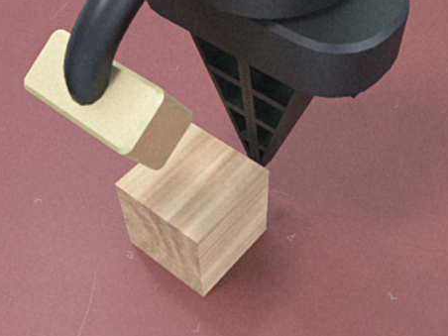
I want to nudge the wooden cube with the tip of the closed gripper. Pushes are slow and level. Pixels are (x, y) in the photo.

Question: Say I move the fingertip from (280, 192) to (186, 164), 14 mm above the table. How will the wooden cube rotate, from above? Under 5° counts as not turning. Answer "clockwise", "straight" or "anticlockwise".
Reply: anticlockwise

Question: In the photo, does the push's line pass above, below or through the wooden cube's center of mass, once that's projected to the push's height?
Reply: Above it

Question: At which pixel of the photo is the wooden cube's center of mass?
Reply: (195, 208)

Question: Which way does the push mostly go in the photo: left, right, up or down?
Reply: left
